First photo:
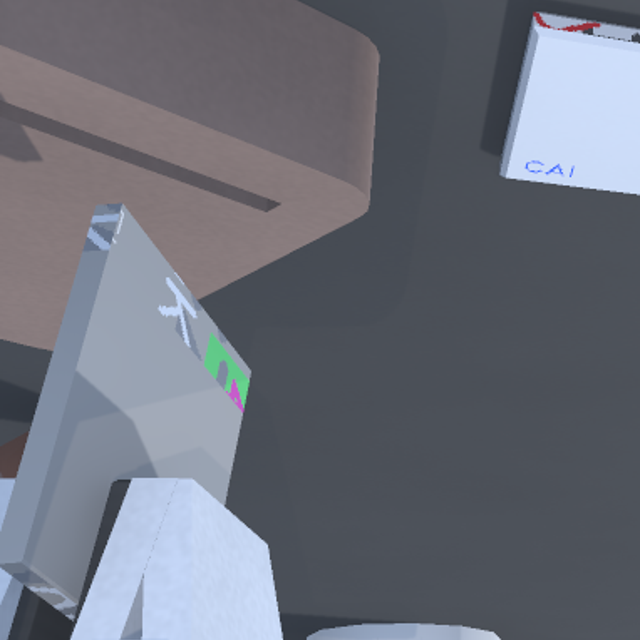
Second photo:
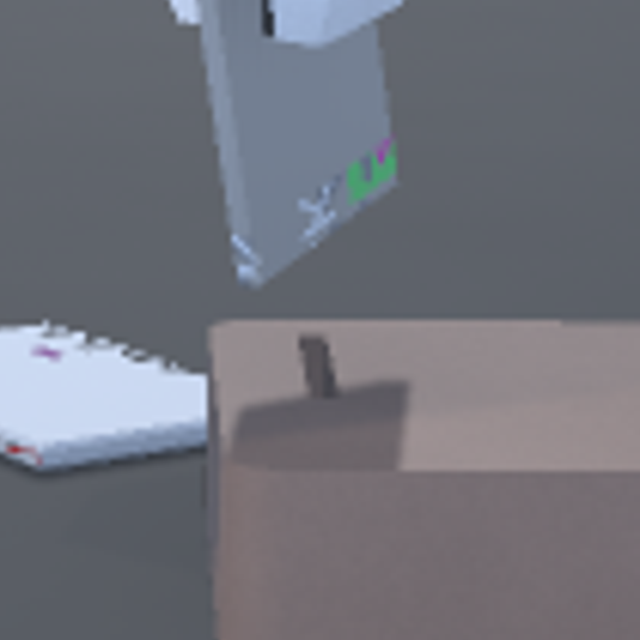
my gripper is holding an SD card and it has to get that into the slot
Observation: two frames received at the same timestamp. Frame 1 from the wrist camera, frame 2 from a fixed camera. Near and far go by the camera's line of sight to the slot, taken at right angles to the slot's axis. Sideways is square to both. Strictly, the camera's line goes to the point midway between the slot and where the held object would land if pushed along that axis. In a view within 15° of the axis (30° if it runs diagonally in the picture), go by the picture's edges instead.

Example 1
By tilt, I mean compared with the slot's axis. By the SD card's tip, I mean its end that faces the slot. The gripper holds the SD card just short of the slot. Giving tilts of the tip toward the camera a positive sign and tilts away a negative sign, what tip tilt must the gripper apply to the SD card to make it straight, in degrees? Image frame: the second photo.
+11.1°
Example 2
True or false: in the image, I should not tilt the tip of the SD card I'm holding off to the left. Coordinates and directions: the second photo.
False
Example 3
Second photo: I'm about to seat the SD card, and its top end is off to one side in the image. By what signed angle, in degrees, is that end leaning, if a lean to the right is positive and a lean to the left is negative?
-9.1°
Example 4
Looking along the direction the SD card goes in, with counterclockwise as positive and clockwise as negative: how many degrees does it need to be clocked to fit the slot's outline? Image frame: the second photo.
35.6°
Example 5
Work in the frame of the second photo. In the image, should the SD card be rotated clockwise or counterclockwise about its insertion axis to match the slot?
counterclockwise
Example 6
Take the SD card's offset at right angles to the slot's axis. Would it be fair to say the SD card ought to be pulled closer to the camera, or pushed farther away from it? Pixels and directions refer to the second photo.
pulled
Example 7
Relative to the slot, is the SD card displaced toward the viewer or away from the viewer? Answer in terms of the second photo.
Away from the viewer
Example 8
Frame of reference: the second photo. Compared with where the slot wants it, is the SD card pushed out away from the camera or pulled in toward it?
Pushed out
